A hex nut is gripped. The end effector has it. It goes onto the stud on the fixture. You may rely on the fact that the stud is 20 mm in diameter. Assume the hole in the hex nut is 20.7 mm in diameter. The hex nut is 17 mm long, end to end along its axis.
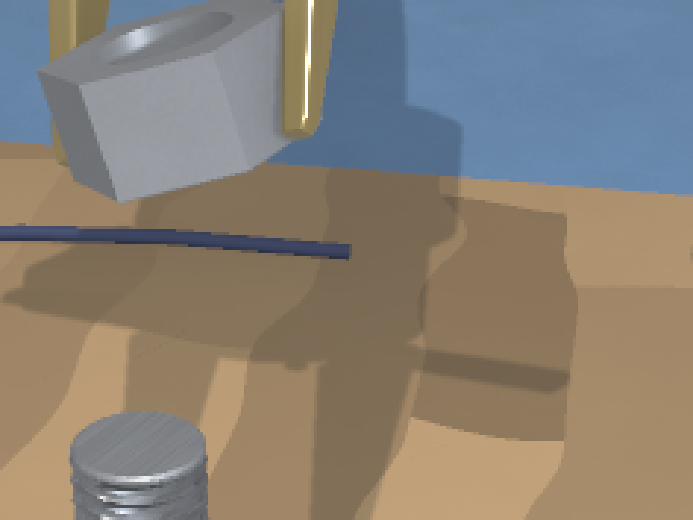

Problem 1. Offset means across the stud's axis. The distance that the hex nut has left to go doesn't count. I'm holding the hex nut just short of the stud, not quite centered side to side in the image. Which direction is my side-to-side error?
Rightward.
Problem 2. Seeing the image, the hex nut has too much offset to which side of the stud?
The right
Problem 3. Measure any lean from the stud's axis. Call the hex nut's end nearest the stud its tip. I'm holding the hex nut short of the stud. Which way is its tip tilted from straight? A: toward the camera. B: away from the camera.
A
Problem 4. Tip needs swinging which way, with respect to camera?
Away from the camera.
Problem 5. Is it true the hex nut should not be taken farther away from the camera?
Yes
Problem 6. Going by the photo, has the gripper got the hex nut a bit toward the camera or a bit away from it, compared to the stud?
A bit away from the camera, 19 mm.
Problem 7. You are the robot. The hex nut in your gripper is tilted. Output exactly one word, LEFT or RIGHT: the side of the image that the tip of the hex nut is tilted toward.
RIGHT
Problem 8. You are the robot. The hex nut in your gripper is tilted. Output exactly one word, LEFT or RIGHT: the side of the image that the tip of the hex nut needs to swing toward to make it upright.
LEFT
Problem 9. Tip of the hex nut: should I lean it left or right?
Left.
